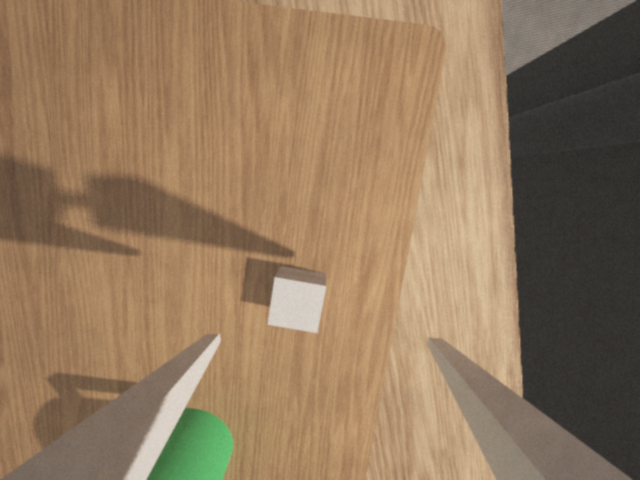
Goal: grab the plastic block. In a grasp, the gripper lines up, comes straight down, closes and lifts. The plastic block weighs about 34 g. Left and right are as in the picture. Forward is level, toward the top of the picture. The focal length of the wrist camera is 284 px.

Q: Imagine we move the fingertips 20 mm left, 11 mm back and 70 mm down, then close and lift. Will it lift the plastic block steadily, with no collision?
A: Yes
